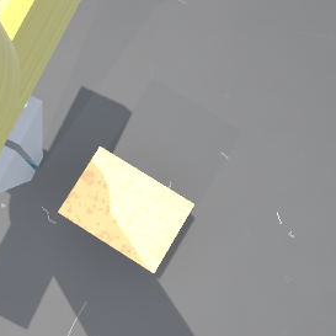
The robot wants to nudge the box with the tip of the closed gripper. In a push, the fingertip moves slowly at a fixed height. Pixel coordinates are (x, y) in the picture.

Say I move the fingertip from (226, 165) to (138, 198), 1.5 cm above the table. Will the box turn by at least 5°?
No
